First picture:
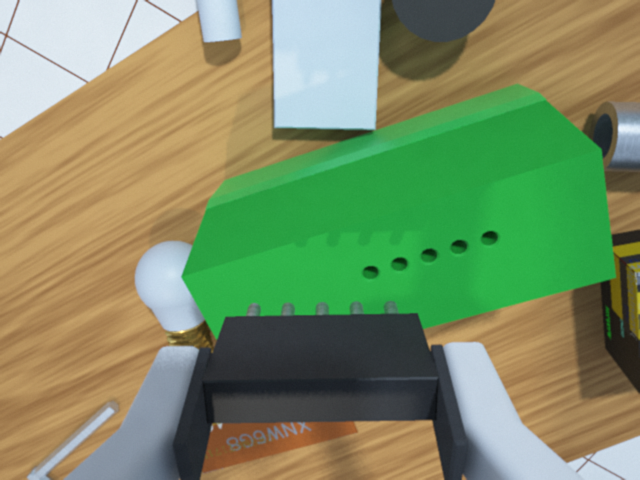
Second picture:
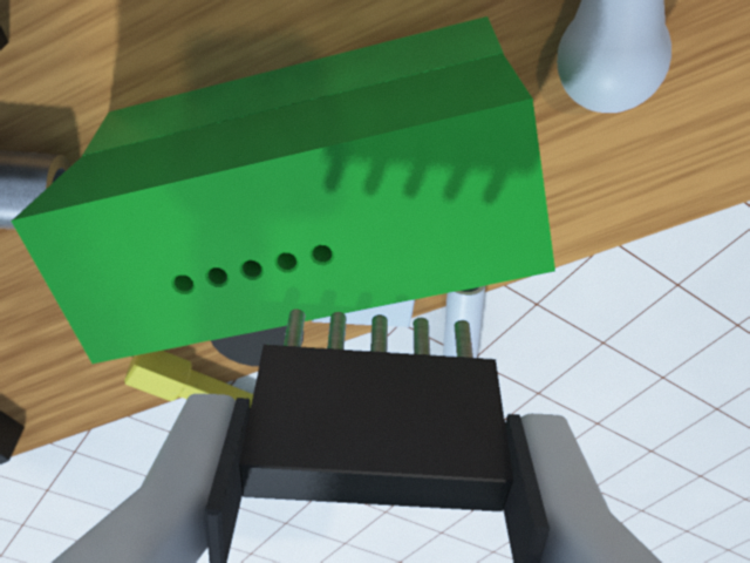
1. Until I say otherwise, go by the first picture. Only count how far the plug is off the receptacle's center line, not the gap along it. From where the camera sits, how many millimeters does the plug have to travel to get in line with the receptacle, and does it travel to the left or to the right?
28.0 mm, to the right

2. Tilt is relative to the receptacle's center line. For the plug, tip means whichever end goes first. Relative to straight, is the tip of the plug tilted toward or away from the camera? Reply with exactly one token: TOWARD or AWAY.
AWAY

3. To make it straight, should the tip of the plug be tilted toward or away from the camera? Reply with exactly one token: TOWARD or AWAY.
TOWARD

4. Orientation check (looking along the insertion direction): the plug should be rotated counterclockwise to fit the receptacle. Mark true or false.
True
